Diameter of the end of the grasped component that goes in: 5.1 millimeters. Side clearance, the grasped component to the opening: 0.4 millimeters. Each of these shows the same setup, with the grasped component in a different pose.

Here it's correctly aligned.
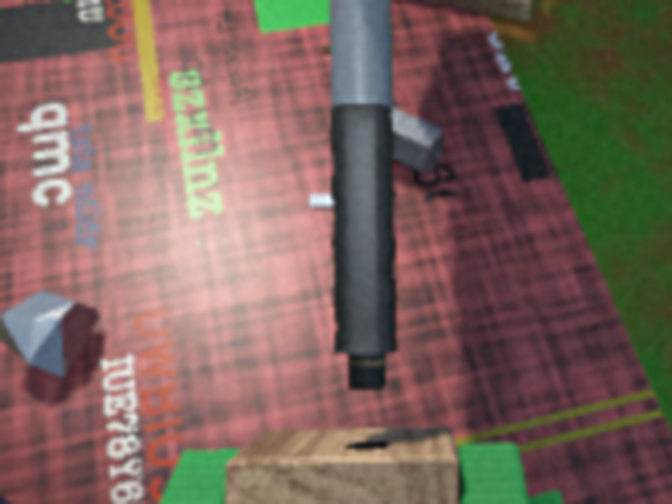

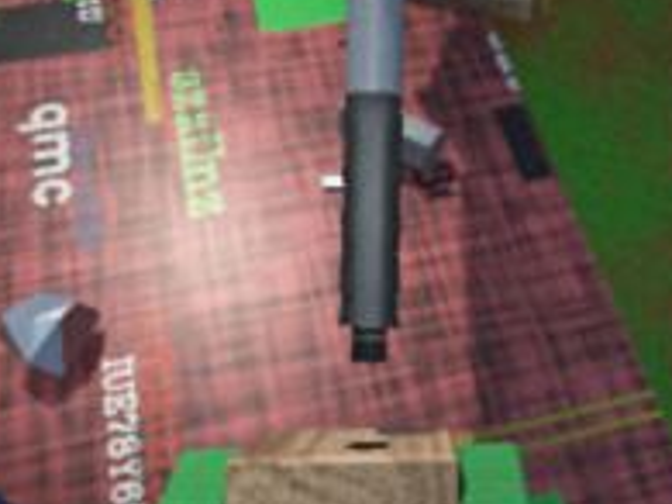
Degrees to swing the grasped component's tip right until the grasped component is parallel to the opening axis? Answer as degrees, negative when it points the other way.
2
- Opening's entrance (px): [368, 445]

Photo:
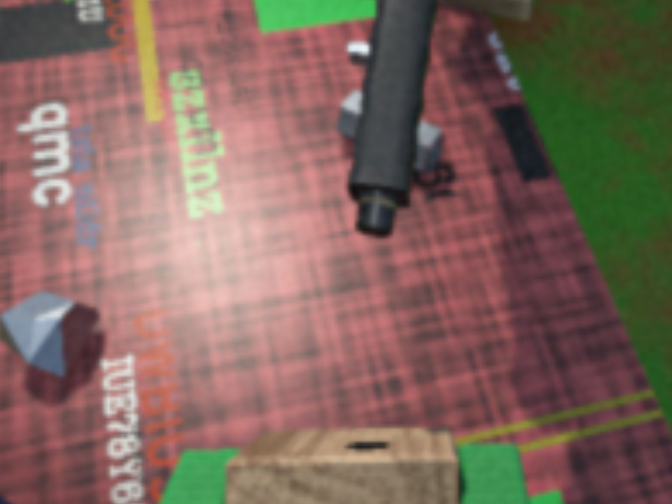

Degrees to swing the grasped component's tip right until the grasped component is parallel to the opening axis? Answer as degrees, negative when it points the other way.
9
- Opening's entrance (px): [368, 445]

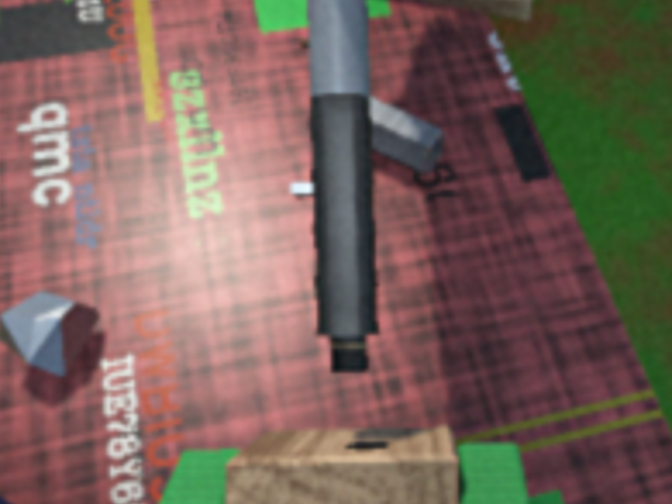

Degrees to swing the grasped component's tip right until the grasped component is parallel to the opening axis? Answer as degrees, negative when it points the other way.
-1
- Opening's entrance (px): [368, 445]

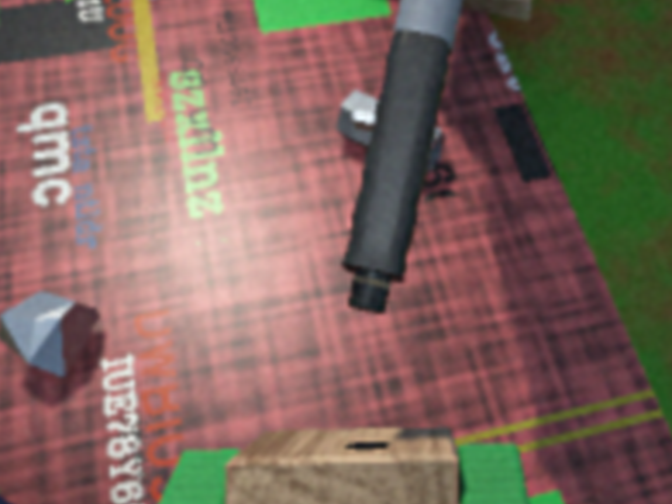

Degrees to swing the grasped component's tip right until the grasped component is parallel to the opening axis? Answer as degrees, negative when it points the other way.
13
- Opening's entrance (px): [368, 445]

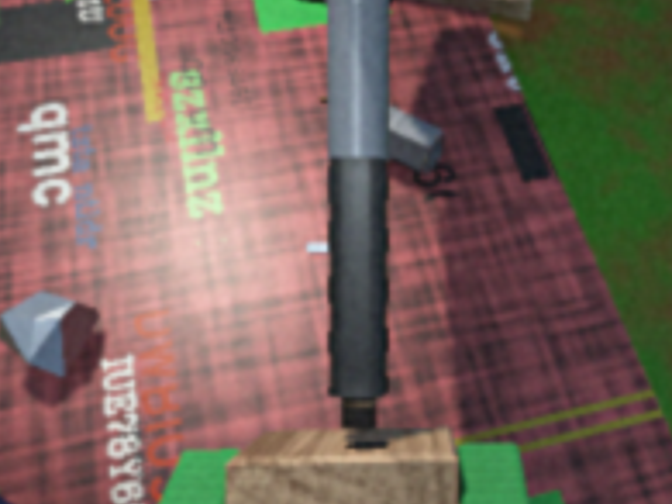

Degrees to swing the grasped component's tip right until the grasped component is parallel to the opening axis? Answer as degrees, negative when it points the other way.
1
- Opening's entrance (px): [368, 445]

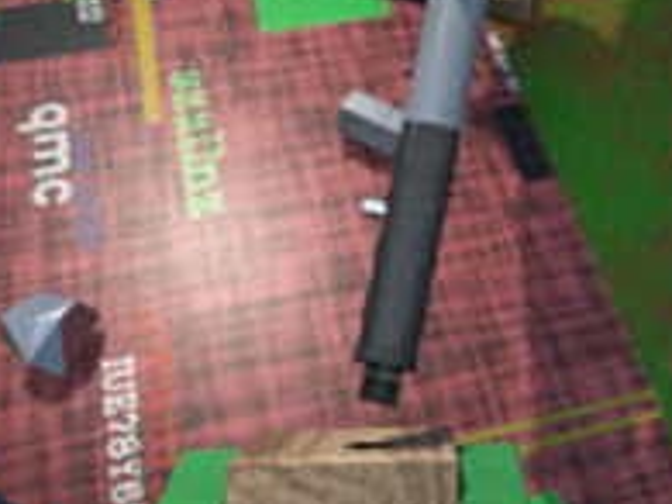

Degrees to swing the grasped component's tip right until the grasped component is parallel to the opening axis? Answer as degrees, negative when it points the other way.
13
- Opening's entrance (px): [368, 445]

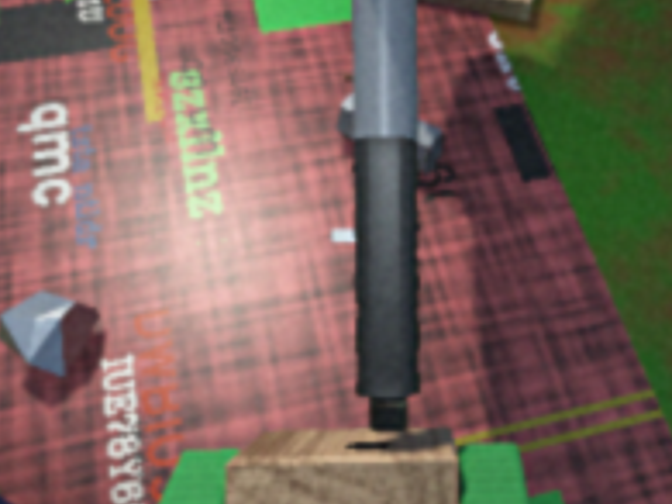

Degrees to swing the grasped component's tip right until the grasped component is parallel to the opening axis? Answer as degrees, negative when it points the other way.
0
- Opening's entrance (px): [368, 445]
